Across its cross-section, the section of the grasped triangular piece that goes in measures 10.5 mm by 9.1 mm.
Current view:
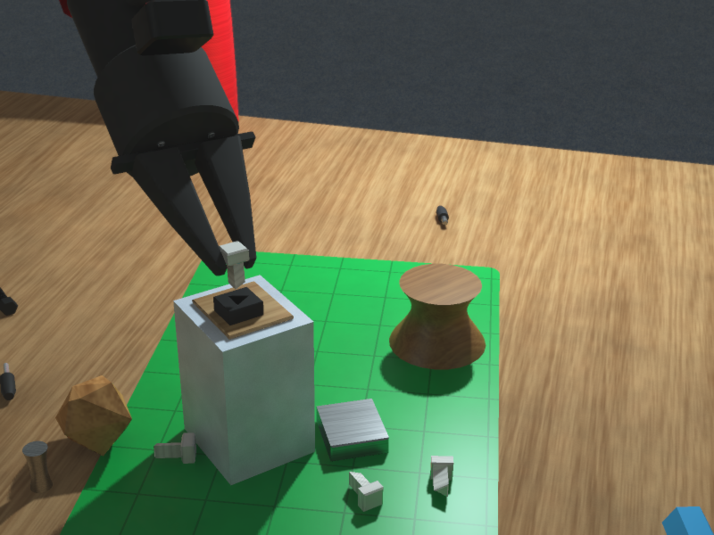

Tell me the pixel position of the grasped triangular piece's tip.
(236, 285)

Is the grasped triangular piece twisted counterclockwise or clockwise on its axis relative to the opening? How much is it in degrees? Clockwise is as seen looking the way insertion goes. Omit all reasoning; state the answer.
Clockwise, 3 degrees

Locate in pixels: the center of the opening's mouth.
(238, 298)

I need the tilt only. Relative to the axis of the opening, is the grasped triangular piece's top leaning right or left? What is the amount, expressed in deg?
Left, 2 degrees

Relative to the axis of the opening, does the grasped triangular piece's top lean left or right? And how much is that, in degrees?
Left, 2 degrees

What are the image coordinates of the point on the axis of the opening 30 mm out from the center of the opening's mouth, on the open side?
(235, 256)

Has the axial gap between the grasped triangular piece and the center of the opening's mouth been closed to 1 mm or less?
No

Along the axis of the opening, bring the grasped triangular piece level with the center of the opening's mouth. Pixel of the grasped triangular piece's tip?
(237, 299)

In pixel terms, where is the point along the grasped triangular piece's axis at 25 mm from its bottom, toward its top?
(233, 249)
